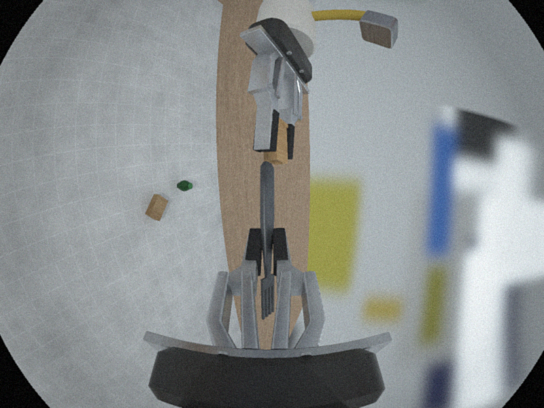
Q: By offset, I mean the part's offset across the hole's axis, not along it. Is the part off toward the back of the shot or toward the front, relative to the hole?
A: Toward the front
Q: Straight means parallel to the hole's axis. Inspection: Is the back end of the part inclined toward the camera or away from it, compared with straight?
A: The back end is inclined 4° toward the camera.
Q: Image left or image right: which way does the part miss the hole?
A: Image left
